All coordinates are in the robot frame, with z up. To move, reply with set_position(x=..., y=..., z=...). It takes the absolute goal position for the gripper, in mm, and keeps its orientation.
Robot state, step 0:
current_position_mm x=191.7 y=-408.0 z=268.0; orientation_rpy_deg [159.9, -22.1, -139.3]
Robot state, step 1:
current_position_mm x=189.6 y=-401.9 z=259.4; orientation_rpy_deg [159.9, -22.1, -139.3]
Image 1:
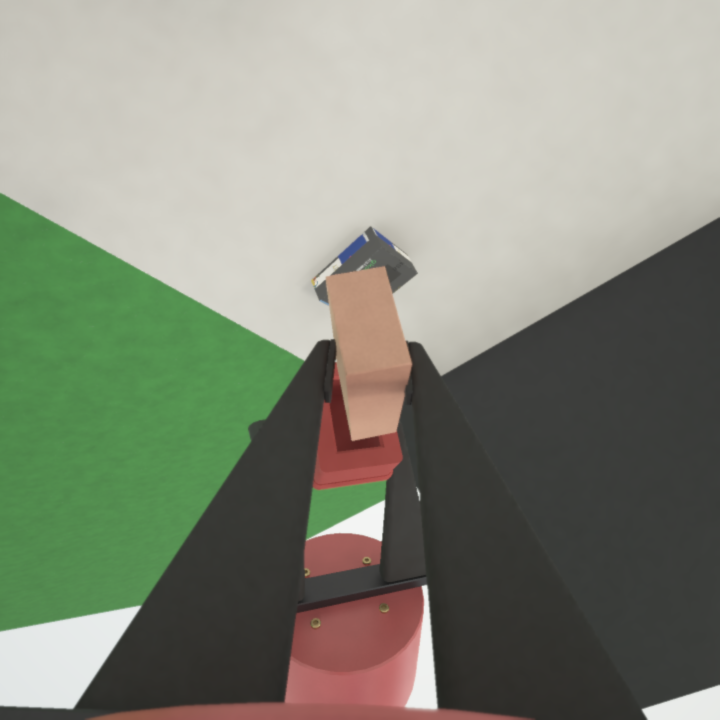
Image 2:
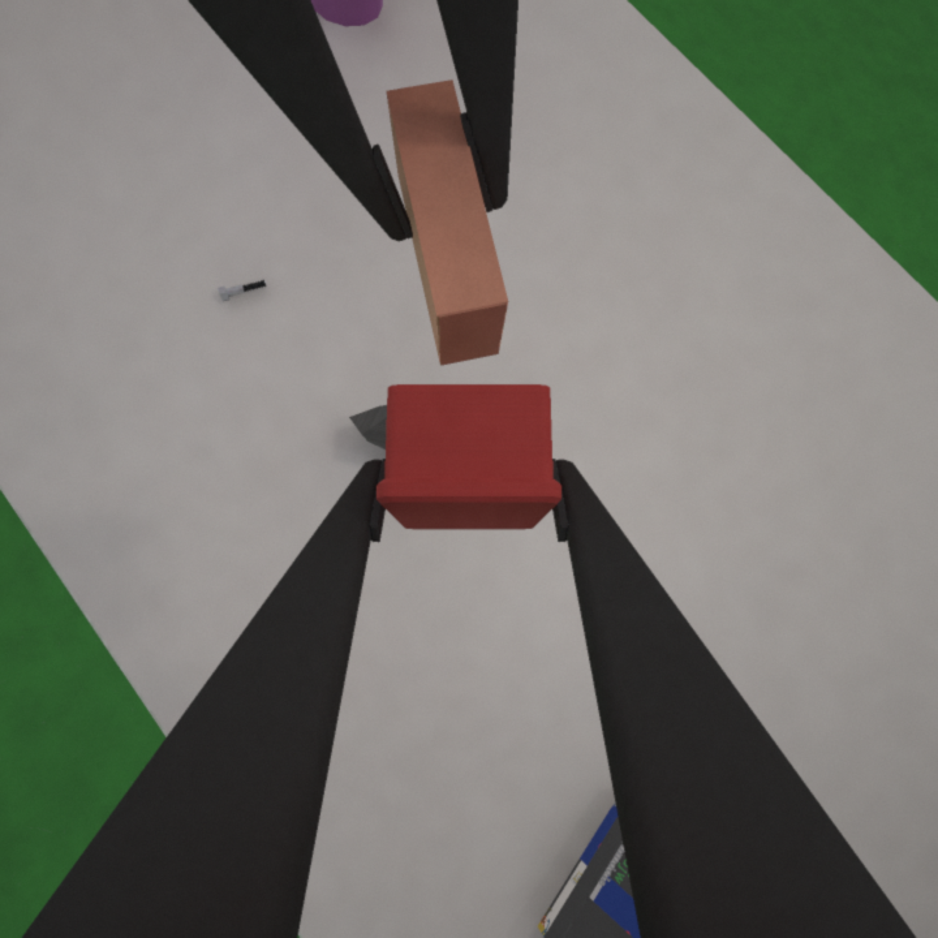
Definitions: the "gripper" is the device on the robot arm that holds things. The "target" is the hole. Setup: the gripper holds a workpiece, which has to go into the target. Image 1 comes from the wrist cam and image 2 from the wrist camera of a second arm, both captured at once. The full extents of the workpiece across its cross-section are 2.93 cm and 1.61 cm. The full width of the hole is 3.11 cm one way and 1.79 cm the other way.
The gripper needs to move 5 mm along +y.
set_position(x=189.6, y=-396.9, z=259.4)
